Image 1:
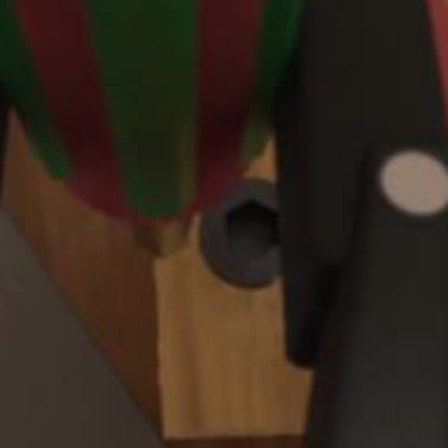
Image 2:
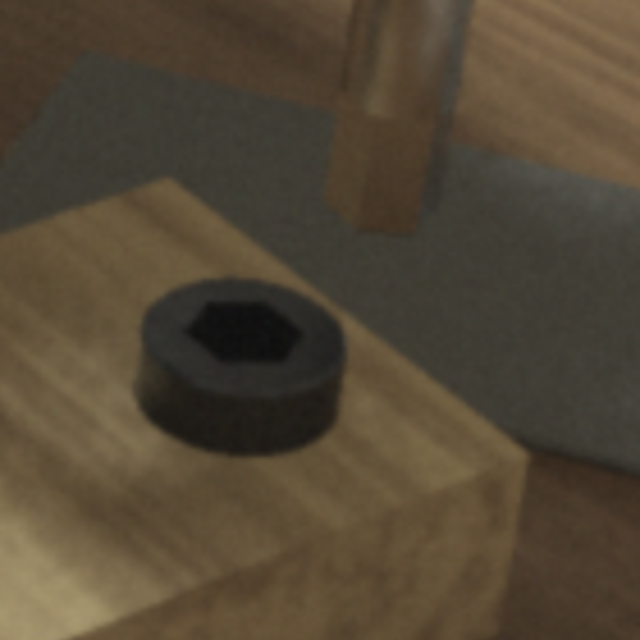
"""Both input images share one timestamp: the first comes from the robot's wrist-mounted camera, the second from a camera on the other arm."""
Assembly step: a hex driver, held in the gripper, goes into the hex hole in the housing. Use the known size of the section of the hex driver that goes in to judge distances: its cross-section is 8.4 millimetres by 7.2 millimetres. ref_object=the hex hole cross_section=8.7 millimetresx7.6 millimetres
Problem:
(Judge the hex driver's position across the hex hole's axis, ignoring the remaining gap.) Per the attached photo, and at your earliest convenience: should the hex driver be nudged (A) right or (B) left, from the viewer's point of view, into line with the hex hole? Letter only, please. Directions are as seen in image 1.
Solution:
A
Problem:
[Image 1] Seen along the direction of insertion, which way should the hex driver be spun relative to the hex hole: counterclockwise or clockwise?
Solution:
It should be spun counterclockwise.
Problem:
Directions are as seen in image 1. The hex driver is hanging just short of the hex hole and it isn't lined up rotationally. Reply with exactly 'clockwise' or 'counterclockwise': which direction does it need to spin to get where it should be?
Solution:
counterclockwise
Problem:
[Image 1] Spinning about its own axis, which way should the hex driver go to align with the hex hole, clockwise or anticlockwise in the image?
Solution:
It should go anticlockwise.
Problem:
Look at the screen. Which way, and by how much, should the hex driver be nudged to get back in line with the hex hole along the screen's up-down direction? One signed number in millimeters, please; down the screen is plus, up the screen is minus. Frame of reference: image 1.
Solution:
-1.4 mm
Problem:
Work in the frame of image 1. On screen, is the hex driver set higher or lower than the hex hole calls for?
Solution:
lower
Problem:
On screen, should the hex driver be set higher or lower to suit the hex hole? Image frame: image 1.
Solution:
higher
